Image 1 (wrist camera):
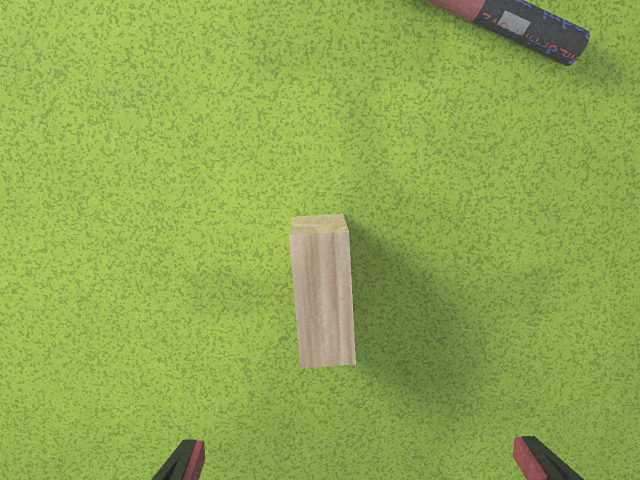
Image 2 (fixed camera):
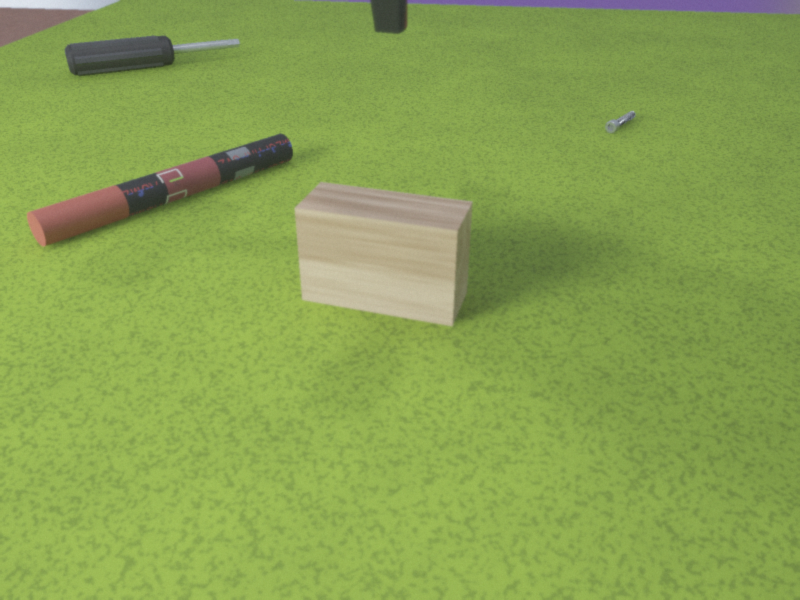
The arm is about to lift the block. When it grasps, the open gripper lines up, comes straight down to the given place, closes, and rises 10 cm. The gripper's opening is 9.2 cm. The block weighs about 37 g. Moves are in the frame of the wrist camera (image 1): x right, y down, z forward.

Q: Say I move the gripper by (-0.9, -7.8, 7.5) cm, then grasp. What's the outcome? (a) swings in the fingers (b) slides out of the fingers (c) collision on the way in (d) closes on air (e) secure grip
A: d
